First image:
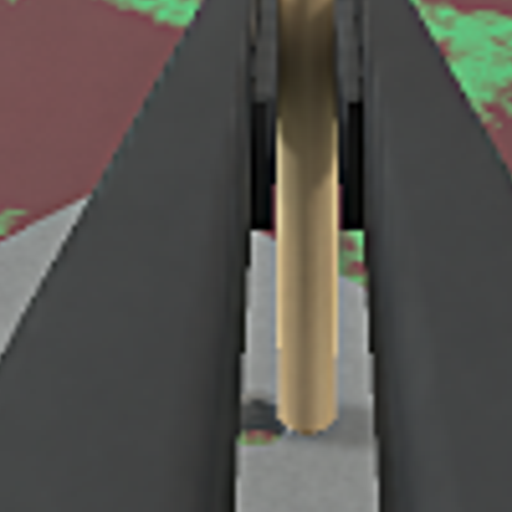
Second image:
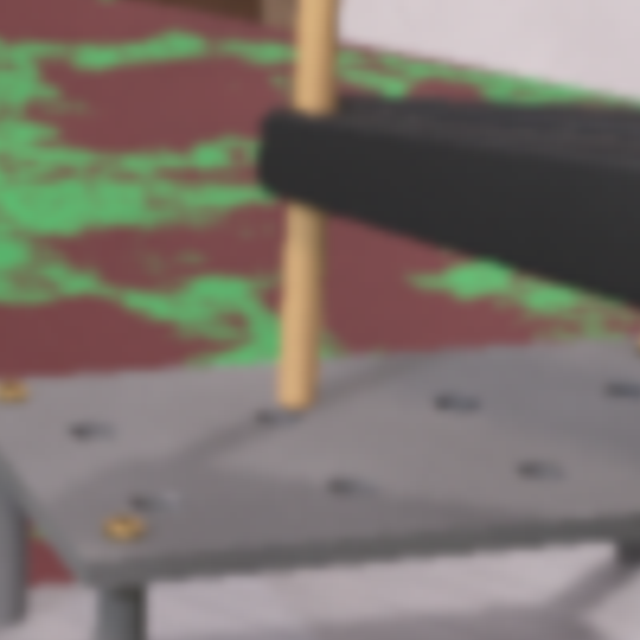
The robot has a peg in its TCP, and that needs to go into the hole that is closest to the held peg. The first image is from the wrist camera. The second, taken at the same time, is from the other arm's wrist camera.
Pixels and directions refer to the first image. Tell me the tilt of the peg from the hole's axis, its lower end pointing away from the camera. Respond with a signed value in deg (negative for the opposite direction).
0

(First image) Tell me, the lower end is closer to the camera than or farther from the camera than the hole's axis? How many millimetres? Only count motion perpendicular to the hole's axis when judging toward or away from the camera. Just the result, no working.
0 mm
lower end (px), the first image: [307, 419]
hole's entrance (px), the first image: [256, 417]
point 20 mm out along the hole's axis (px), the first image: [254, 159]
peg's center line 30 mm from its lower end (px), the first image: [307, 25]
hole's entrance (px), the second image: [278, 416]
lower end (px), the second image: [297, 406]
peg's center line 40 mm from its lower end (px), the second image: [318, 41]
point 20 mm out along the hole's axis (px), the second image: [288, 236]
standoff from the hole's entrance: 0 mm
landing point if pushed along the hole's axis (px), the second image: [296, 407]
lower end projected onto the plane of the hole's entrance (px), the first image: [307, 421]
